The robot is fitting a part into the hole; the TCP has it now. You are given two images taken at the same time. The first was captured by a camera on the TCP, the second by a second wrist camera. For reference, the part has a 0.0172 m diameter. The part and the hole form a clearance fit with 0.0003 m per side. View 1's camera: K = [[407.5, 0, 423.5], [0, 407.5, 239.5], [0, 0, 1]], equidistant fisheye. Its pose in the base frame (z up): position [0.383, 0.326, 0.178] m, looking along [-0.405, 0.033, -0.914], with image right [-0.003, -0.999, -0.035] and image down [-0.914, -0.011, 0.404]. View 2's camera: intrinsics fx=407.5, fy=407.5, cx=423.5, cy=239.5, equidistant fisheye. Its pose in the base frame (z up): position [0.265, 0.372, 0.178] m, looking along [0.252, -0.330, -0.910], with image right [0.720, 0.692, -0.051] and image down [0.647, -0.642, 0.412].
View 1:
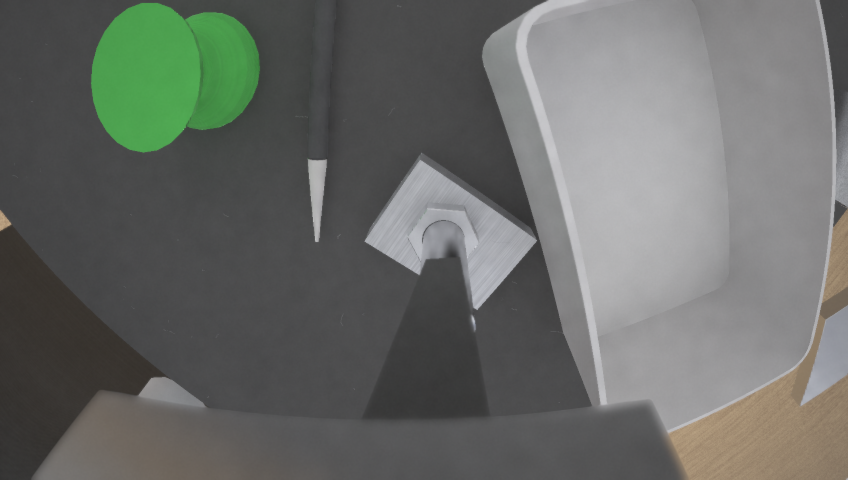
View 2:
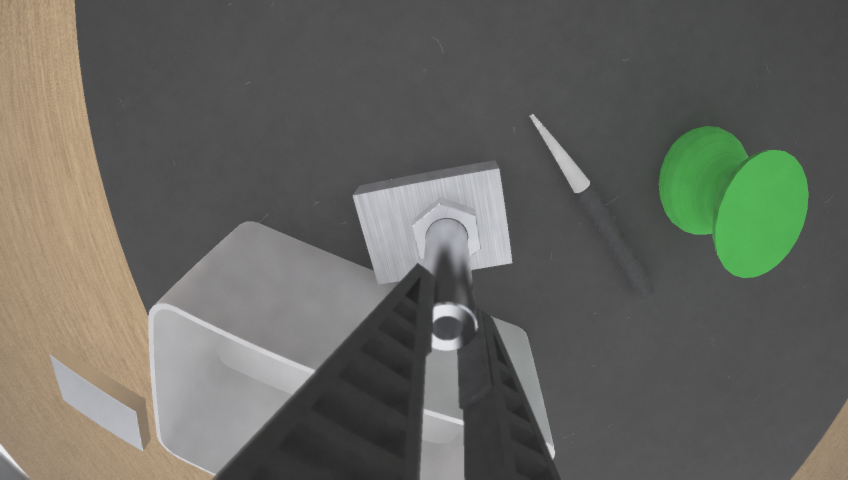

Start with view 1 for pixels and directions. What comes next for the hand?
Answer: It's lined up and straight, so push it straight in.
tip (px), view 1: [443, 240]
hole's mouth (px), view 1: [443, 240]
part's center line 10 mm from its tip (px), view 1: [444, 250]
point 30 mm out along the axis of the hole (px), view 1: [444, 274]
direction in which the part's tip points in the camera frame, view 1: [0.04, -0.40, 0.91]
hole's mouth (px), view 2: [446, 237]
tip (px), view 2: [446, 238]
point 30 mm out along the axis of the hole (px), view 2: [446, 272]
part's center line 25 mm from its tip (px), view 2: [446, 266]
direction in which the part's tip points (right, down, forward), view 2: [0.05, -0.41, 0.91]
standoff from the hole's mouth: 0.2 mm
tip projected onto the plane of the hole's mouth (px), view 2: [446, 238]
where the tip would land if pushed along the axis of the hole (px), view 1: [443, 240]
